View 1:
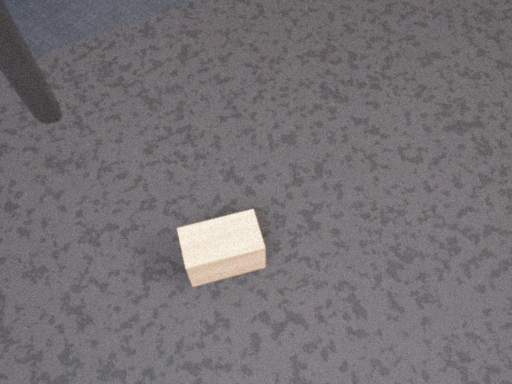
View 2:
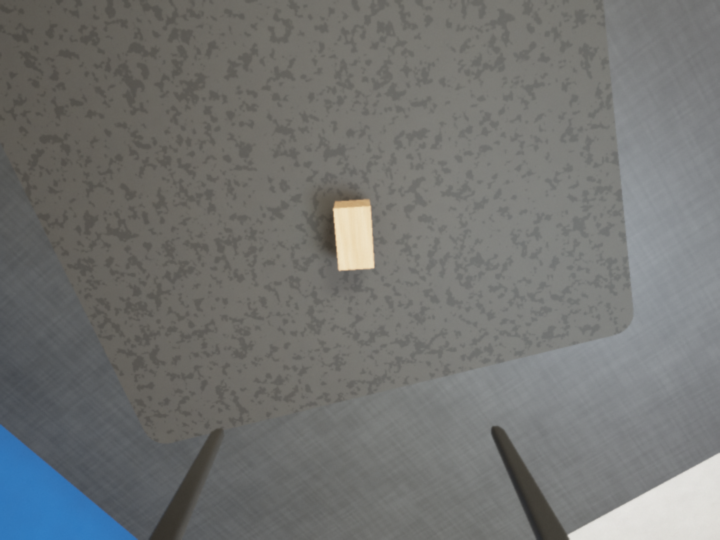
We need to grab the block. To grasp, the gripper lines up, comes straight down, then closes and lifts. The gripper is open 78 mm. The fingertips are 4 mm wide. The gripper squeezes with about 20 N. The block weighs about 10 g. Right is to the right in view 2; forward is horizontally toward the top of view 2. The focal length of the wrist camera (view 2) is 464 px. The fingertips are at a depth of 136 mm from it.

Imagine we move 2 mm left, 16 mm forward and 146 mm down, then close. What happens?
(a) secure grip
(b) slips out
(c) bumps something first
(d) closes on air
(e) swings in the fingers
a

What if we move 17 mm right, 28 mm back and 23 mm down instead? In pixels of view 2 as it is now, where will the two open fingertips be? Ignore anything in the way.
(296, 456) and (513, 454)

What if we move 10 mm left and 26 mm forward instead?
(180, 354) and (464, 352)

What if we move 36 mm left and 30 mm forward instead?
(80, 342) and (368, 339)

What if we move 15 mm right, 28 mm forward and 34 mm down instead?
(287, 298) and (514, 297)

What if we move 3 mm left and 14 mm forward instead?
(208, 392) and (483, 390)

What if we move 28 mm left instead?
(129, 433) and (397, 431)

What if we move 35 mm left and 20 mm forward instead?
(93, 374) and (373, 372)
